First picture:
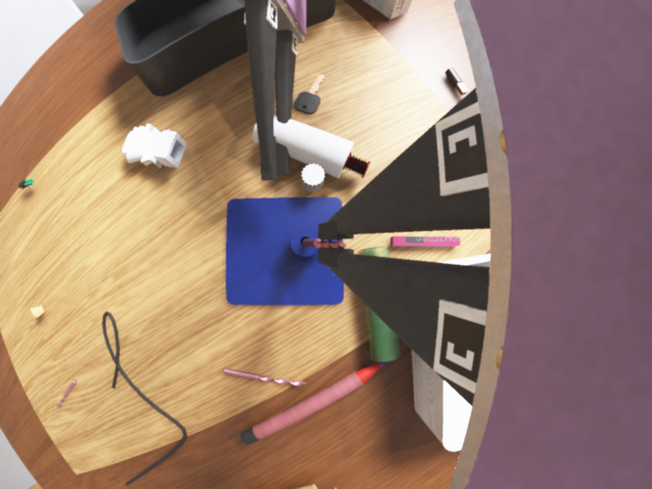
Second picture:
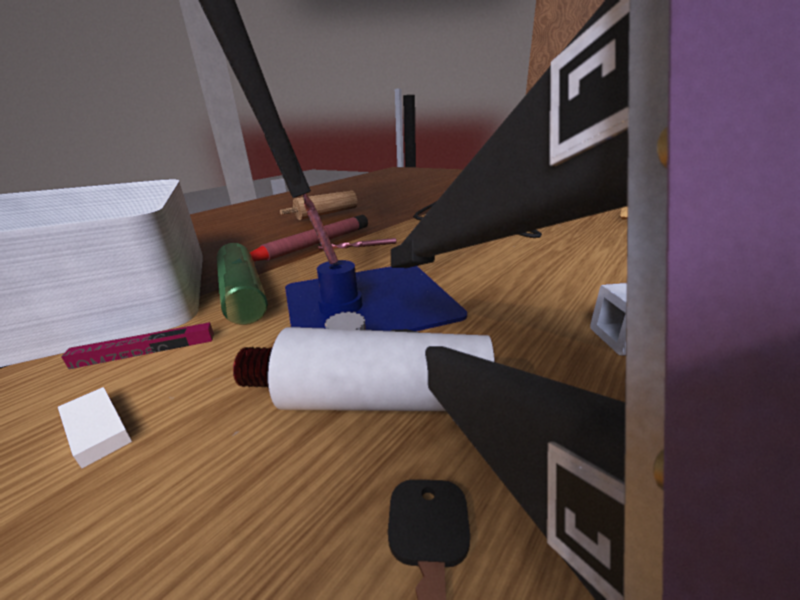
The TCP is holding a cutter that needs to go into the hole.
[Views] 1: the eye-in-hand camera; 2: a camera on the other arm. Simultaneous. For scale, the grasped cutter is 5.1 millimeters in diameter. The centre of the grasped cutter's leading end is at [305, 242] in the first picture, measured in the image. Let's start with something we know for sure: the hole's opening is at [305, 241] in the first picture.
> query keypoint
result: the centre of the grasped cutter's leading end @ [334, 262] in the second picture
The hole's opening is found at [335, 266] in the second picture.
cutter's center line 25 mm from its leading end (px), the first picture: [315, 243]
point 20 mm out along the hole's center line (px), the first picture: [304, 238]
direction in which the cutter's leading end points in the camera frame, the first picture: [-0.31, -0.01, 0.95]
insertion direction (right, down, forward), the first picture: [-0.06, 0.09, 0.99]
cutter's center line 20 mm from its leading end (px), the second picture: [319, 228]
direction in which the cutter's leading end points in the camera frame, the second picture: [0.31, 0.85, 0.43]
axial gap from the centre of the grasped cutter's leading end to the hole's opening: 2 mm
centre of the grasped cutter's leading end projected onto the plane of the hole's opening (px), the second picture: [334, 266]
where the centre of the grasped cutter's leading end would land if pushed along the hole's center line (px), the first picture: [305, 243]
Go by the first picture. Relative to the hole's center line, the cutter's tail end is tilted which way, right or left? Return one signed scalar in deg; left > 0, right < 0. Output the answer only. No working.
-15
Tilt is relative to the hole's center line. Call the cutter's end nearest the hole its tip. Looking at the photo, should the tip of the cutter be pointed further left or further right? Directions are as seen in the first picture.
It should be pointed further right.
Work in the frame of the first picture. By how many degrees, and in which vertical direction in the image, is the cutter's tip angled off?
6° up
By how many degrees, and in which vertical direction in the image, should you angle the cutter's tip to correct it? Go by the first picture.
6° down
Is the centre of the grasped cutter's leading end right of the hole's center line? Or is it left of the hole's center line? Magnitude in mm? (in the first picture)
0 mm
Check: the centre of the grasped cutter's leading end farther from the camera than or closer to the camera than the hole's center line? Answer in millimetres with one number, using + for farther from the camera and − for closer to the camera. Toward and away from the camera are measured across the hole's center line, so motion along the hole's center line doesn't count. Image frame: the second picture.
+1
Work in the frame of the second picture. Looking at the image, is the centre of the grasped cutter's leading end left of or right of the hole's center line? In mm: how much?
1 mm left
